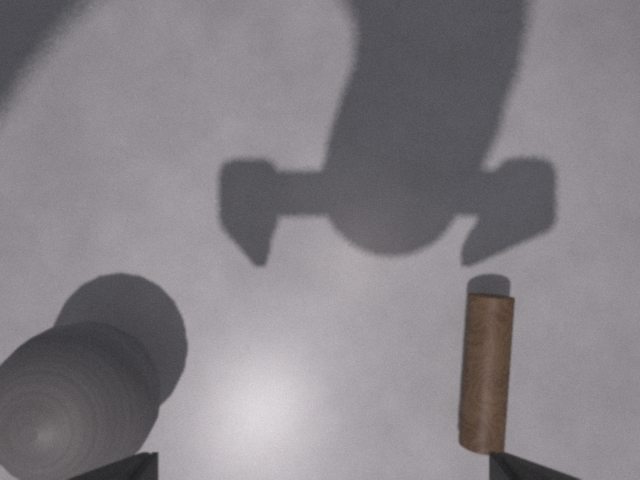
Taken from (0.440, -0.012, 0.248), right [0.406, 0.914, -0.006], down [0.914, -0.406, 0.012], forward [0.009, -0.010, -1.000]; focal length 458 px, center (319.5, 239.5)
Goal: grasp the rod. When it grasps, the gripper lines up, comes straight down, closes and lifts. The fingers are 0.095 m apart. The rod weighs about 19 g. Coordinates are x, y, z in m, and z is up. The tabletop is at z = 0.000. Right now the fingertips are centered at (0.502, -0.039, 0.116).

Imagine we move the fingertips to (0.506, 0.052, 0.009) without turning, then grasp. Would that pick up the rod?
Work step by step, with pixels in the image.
Open fingertips: (395, 300) and (578, 300)
Their height above the table: 0.009 m
Way in: clear.
The fingers overlap it by 0.014 m from their tips.
Width at the pads: 0.022 m
Once gripped, the pads press on it head-on.
Weight: about 19 g
Center of mass: (486, 370), 0.037 m horizontally from the middle of where it's gripped
The pads can hold that.
Answer: Yes.
